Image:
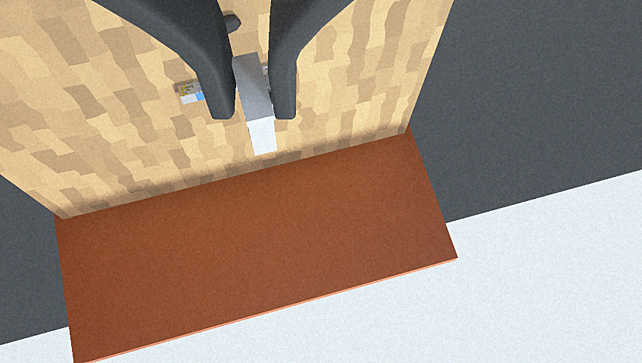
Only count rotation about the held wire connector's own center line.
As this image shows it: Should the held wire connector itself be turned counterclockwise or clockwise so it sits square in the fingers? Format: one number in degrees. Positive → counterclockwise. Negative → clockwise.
-15
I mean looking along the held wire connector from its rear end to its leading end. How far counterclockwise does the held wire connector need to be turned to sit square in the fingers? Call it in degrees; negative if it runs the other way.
-15
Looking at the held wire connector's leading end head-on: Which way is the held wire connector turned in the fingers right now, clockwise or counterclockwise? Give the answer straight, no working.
clockwise
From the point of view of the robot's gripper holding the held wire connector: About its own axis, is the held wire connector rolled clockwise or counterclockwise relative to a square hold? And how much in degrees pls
counterclockwise, 15 degrees
